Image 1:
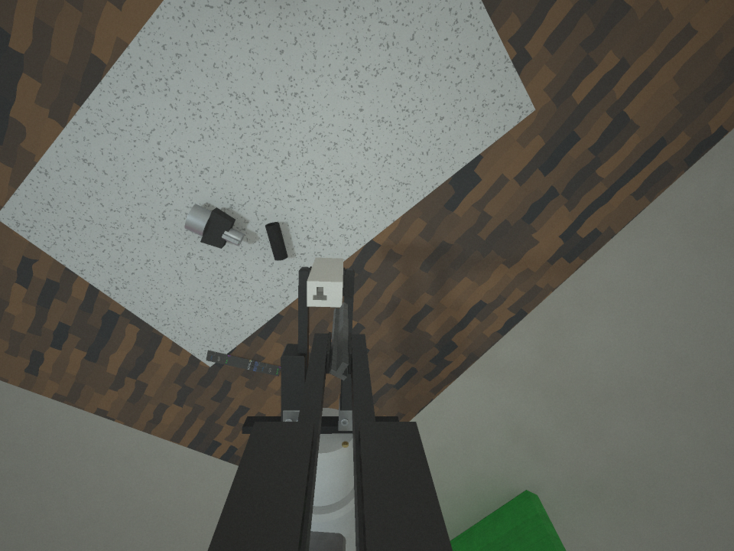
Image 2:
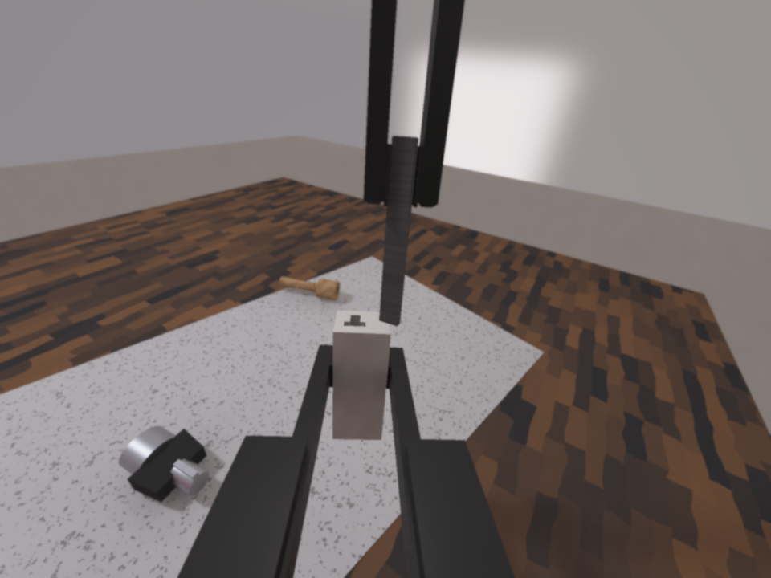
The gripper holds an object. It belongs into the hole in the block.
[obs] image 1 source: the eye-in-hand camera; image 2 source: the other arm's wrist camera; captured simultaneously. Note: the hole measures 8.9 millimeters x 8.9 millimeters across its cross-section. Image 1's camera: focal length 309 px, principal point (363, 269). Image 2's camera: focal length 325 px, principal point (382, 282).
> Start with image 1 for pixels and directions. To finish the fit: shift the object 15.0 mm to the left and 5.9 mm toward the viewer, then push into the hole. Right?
No. Roll the object 29° anticlockwise, as seen from its rear end. Then make that move, and guide it straight in.
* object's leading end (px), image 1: (342, 307)
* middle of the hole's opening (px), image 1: (319, 293)
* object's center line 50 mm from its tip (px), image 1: (341, 351)
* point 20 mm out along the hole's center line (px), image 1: (317, 306)
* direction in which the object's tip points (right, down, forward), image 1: [-0.06, -0.30, 0.95]
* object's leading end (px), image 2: (392, 319)
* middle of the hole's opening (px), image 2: (355, 320)
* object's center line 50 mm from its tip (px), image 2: (404, 185)
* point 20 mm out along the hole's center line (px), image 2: (356, 275)
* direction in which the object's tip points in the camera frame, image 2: [-0.06, 0.91, 0.40]
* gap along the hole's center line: 5.1 mm
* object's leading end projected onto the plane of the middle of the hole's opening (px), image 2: (391, 331)
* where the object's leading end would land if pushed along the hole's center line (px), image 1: (342, 304)
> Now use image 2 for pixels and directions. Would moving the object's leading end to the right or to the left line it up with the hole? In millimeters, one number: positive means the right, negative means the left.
-14.7
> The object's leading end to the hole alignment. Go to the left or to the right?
left
